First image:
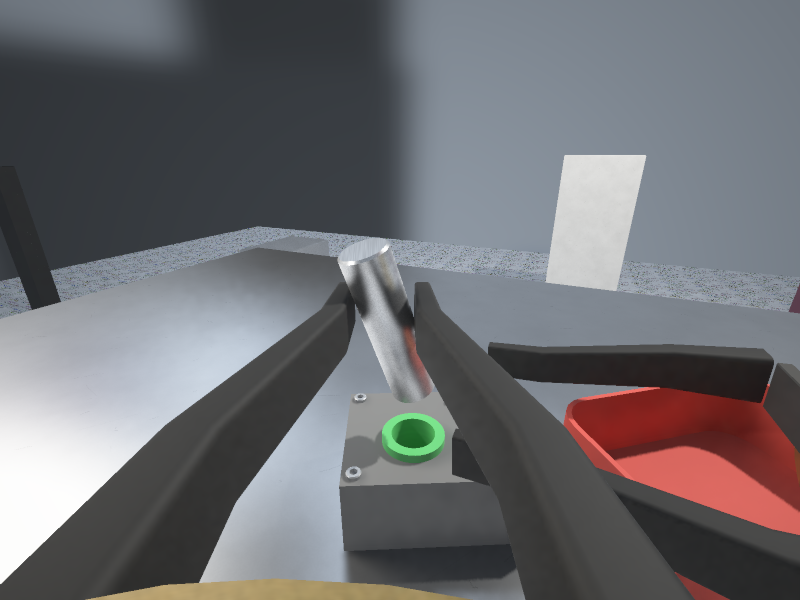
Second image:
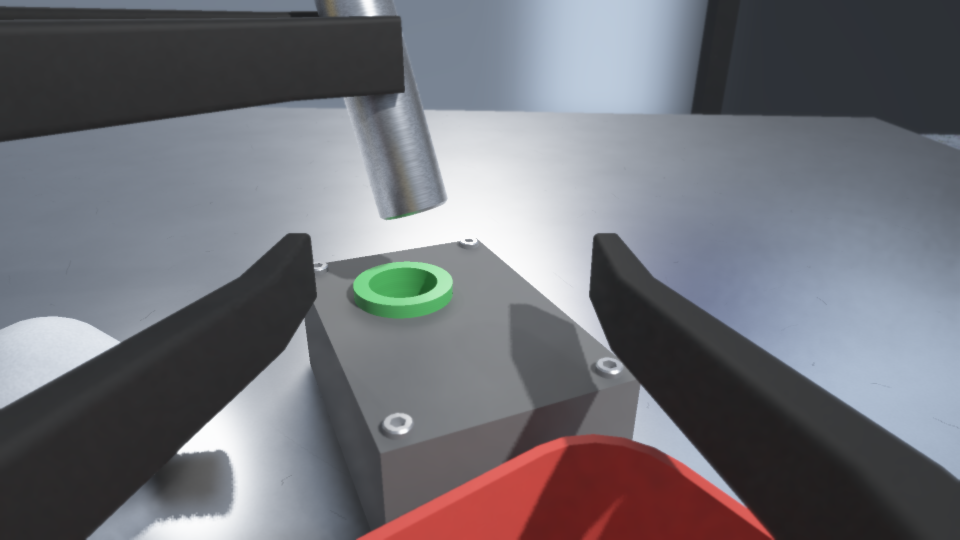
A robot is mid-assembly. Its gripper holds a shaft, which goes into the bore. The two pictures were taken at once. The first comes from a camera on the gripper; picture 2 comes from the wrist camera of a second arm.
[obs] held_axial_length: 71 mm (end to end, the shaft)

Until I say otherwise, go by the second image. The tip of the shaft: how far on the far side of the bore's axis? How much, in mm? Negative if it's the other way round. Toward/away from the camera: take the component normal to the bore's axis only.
1.1

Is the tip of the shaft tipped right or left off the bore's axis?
Right

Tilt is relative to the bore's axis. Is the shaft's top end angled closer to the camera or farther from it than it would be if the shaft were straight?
It's angled farther from the camera.

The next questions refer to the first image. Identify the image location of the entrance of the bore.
[413, 432]

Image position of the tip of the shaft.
[413, 387]

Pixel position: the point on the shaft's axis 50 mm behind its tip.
[380, 296]

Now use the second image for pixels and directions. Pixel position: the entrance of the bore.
[403, 282]

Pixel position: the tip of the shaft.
[414, 210]

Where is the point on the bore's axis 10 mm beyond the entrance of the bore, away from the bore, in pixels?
[401, 251]

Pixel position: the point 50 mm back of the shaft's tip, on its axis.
[362, 30]

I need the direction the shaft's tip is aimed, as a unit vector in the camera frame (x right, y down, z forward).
[0.25, 0.94, 0.22]

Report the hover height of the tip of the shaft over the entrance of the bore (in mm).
21.9 mm

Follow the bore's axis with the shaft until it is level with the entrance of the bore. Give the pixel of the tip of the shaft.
[417, 279]

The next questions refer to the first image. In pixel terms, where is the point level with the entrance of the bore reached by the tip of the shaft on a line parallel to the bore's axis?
[413, 426]

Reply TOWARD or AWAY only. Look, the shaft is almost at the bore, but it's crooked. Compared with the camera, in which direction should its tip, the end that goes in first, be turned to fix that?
TOWARD

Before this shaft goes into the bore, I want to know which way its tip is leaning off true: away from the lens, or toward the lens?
Away from the lens
